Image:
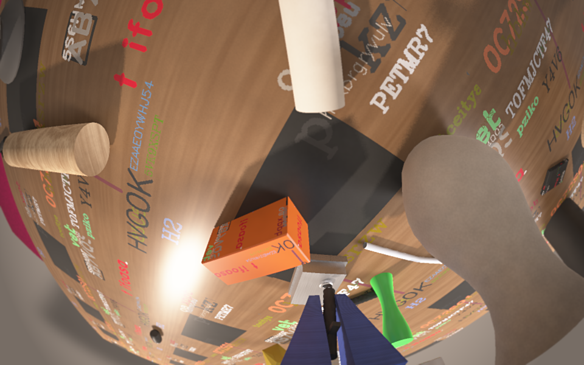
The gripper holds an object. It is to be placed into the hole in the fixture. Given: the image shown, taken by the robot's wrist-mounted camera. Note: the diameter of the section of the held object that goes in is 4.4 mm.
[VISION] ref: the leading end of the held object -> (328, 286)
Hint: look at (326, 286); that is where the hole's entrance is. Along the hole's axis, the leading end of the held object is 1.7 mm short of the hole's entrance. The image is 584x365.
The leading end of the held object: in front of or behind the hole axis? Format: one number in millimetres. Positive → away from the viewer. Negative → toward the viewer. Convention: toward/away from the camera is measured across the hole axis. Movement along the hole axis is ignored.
-2.7
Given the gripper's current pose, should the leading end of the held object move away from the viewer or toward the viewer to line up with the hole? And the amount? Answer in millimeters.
2.7 mm away
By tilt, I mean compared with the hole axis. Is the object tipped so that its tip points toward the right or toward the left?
Its tip points toward the right.
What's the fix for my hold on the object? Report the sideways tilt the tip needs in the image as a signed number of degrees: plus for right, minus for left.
-4°
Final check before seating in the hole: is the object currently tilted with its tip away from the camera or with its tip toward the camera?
It is tilted with its tip 16° away from the camera.
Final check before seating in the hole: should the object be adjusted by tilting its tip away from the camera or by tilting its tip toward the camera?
It should be adjusted by tilting its tip 16° toward the camera.
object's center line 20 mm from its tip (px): (329, 308)
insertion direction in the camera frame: [0.00, -0.53, 0.85]
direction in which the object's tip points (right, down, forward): [0.11, -0.29, 0.95]
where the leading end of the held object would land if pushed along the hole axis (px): (328, 283)
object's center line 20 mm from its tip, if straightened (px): (332, 313)
